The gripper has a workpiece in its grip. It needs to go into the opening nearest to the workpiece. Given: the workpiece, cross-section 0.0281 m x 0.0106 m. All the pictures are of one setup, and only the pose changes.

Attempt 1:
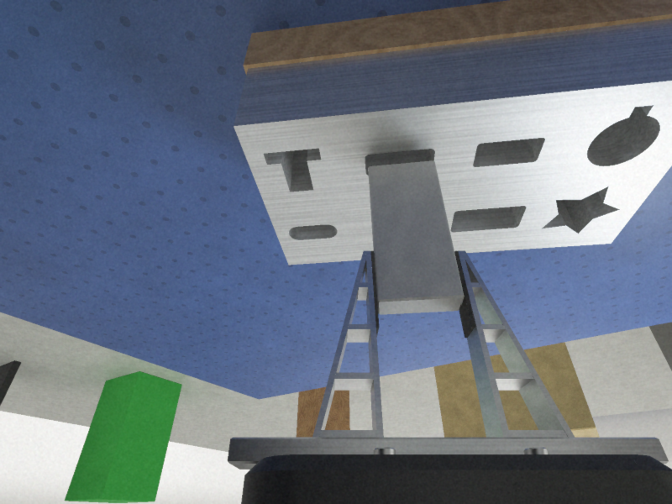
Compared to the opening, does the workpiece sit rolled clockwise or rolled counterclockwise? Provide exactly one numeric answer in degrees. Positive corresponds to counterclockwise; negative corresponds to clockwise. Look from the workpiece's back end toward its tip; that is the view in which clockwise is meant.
0

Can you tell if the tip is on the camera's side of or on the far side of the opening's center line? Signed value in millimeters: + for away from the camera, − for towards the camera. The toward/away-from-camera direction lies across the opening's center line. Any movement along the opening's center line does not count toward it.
0

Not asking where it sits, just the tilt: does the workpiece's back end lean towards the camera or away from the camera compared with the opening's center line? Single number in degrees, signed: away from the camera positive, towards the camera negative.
0
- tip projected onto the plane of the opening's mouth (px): x=399, y=163
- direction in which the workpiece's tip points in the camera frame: [0.00, -0.82, 0.58]

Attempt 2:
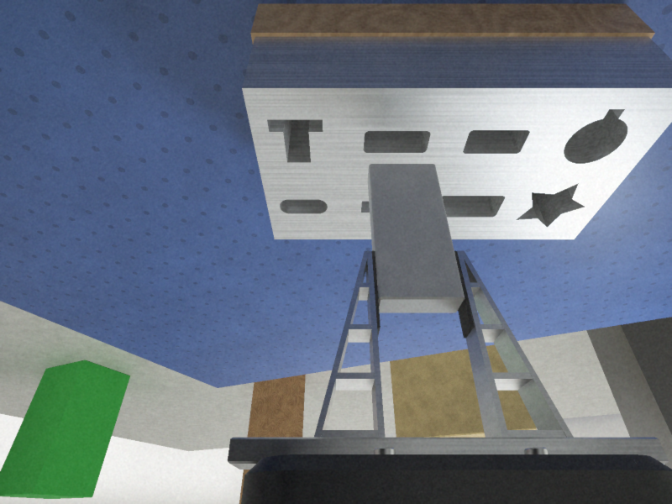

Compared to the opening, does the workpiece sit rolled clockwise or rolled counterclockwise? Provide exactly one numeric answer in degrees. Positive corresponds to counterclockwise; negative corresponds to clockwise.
0

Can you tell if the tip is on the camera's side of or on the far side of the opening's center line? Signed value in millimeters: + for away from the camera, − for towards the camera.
0

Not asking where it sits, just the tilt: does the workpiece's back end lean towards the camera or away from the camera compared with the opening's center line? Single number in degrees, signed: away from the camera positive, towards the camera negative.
0
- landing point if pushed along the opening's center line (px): x=396, y=142
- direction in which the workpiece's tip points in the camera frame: [0.00, -0.81, 0.58]
